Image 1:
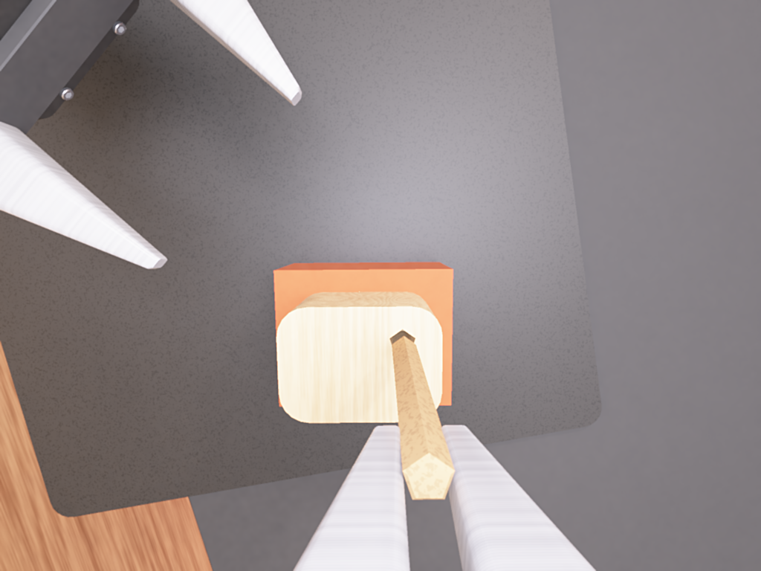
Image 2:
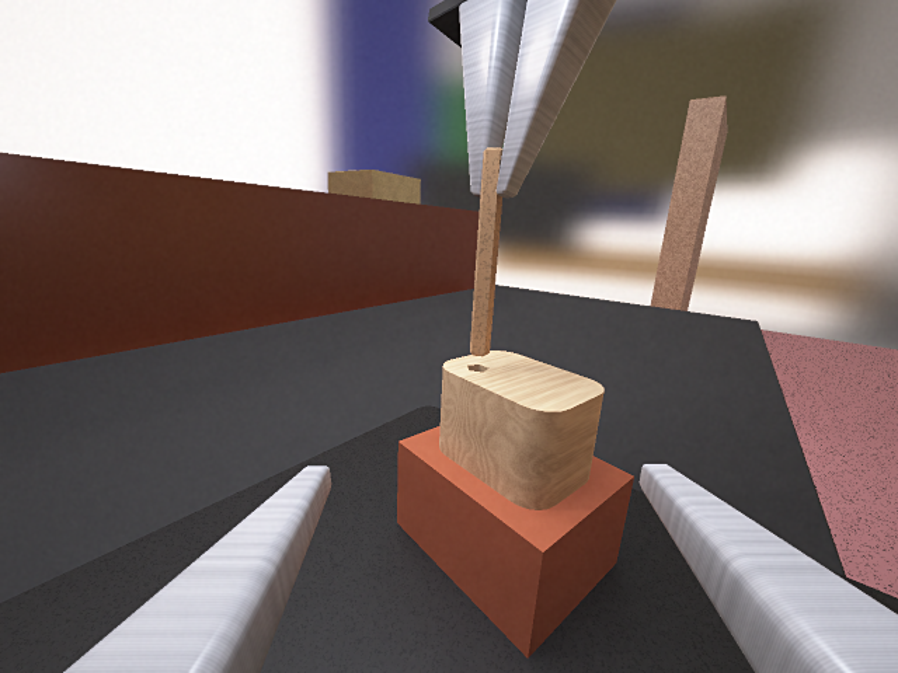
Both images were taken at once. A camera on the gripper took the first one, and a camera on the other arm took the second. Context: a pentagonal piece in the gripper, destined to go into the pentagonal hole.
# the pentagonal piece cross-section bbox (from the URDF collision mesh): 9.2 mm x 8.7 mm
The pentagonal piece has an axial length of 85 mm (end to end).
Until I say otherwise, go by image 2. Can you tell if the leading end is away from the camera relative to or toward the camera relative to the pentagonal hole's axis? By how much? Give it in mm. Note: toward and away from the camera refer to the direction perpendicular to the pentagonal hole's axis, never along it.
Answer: away, 0.4 mm

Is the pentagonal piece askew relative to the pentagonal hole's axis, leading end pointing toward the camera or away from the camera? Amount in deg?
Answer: 0°

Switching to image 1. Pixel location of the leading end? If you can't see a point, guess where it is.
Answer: [403, 348]

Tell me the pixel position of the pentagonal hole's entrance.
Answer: [402, 342]

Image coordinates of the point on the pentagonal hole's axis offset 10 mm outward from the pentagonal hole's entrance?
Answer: [403, 349]

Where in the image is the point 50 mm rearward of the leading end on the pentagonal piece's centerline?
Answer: [413, 401]

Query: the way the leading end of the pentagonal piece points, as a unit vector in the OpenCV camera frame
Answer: [0.00, -0.13, 0.99]

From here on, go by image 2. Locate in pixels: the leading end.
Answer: [479, 353]

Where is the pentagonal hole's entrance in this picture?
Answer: [477, 368]

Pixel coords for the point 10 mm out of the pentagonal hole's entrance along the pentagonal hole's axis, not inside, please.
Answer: [479, 347]

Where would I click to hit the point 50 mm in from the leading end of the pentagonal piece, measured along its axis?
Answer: [487, 240]

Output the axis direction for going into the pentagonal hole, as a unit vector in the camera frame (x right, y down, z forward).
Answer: [-0.05, 0.96, 0.27]

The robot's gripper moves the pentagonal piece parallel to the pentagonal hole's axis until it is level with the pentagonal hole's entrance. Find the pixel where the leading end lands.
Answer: [478, 367]

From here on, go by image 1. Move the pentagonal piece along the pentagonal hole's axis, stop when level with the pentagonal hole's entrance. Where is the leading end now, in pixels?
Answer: [402, 343]
